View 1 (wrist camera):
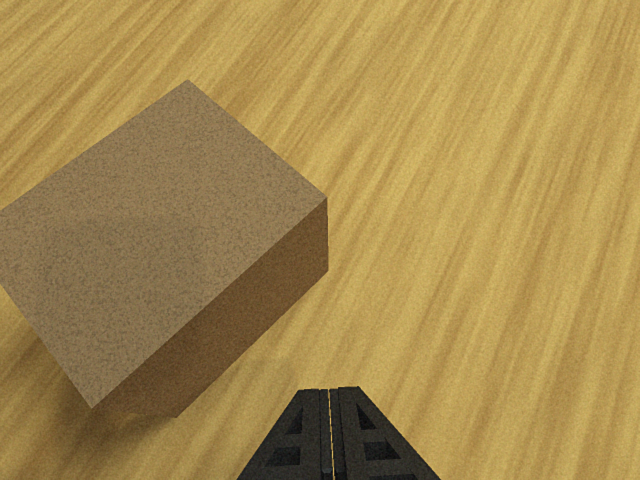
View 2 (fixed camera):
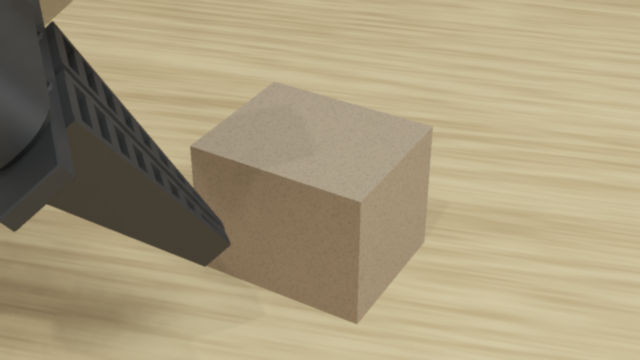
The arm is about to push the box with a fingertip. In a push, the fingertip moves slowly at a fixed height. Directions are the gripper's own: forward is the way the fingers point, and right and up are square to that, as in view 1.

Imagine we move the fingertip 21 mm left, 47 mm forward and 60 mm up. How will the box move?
It slides, and turns counterclockwise by about 40° (seen from above).
